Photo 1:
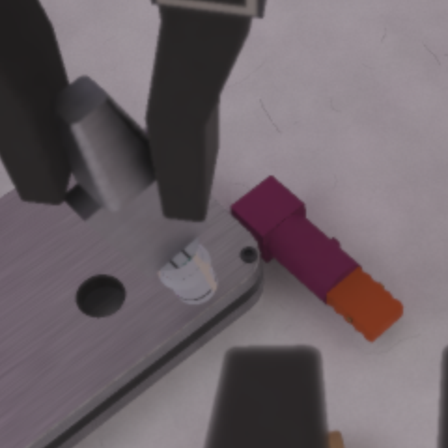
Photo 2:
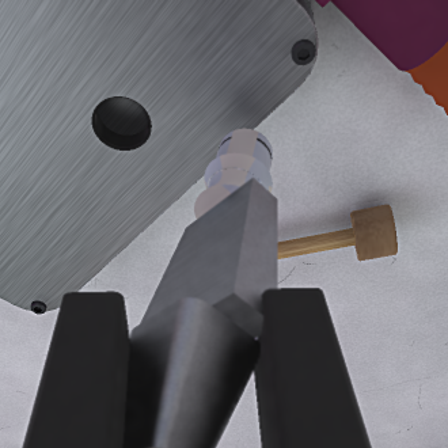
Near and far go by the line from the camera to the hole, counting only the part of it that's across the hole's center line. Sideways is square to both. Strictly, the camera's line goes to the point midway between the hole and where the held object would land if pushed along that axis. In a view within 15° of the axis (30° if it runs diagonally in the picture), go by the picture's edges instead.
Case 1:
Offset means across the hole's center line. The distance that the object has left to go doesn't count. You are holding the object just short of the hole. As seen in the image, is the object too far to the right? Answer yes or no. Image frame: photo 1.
Yes
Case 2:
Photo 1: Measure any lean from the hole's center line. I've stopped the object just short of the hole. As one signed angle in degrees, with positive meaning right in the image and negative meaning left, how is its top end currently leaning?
-10°
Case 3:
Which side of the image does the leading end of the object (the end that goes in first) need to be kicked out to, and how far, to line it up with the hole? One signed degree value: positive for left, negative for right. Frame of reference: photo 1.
10°
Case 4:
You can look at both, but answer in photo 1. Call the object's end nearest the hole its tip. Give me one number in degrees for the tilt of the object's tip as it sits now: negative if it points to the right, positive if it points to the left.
-10°
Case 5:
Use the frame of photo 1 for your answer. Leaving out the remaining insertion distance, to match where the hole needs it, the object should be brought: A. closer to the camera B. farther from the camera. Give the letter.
B
